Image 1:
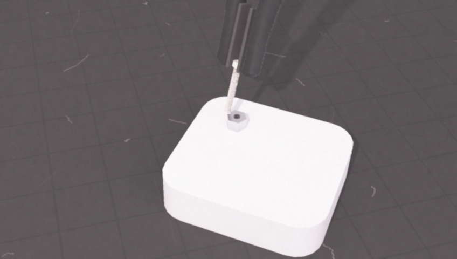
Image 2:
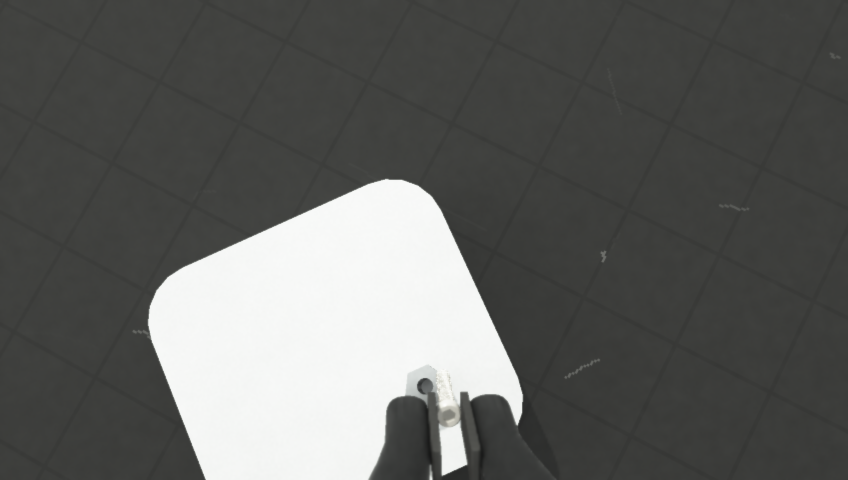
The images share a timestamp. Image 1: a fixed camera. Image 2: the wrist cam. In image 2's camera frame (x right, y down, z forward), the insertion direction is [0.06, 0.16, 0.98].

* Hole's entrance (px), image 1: (236, 116)
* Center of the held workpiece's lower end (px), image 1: (227, 112)
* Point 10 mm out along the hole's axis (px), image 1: (237, 98)
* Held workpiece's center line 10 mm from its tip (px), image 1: (232, 91)
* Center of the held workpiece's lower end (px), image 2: (442, 375)
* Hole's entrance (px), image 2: (425, 386)
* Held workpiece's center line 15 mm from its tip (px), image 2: (446, 399)
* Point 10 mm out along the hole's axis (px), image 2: (422, 385)
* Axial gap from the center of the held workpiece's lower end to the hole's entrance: 1.2 mm
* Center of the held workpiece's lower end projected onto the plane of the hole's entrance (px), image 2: (443, 375)
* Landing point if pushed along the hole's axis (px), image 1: (227, 114)
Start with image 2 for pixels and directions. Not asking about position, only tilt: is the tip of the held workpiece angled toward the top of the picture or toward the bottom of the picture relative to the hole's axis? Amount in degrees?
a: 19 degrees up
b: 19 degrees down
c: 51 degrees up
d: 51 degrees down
a
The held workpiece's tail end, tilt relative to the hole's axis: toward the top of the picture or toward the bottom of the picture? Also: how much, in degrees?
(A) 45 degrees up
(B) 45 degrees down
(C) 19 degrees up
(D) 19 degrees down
D
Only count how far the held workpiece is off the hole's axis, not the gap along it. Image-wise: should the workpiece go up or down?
Down
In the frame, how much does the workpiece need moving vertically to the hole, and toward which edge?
2.1 mm, toward the bottom edge
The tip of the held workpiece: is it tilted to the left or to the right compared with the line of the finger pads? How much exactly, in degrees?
0 degrees
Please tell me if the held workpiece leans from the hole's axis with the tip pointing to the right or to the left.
Left
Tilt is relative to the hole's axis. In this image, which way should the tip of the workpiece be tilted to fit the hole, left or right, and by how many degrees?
Right, 5 degrees
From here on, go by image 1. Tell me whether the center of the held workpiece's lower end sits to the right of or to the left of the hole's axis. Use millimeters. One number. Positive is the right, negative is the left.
-4.2
